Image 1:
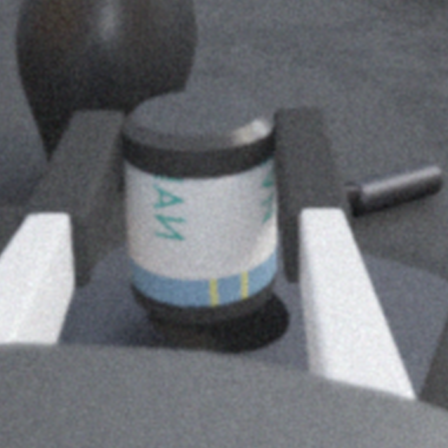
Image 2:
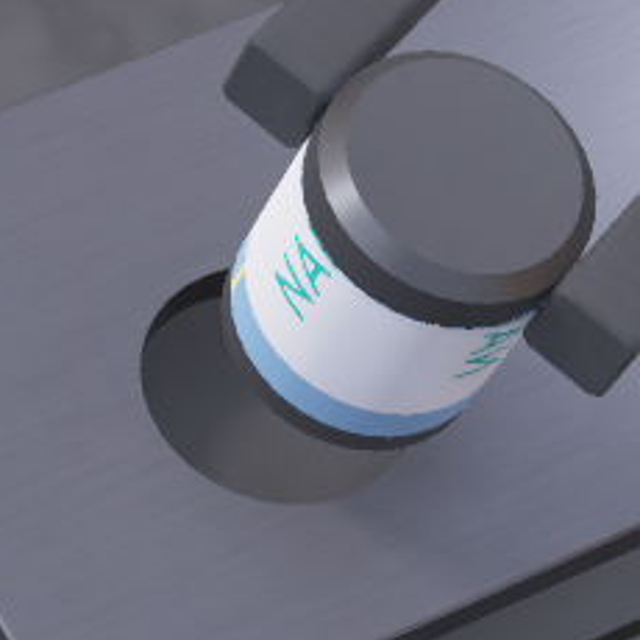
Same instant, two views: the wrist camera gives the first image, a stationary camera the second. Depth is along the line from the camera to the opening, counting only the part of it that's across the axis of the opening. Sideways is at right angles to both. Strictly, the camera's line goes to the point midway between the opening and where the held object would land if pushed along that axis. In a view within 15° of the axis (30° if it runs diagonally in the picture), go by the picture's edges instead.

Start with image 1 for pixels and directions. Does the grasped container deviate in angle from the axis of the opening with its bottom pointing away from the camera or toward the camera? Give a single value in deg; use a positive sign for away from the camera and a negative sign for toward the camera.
0
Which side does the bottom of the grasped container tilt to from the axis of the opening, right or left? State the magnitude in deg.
7° right
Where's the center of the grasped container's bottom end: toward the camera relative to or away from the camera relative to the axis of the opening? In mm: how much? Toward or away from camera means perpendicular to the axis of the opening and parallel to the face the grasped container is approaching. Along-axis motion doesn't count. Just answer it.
5.0 mm toward
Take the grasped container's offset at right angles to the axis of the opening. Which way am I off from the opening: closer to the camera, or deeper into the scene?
Closer to the camera.
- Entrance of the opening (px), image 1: [218, 310]
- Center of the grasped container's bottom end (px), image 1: [204, 292]
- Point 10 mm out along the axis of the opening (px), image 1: [223, 265]
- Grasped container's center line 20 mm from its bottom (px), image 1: [200, 194]
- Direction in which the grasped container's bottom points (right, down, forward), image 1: [0.01, 0.96, 0.27]
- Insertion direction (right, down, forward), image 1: [-0.12, 0.96, 0.27]
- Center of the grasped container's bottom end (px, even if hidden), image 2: [345, 336]
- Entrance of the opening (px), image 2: [277, 382]
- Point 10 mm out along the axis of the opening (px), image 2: [297, 331]
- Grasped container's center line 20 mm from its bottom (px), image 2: [409, 244]
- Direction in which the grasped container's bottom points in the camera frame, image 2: [-0.14, 0.53, 0.84]
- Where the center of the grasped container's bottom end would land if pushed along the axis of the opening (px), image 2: [331, 371]
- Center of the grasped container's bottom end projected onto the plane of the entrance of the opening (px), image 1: [200, 323]
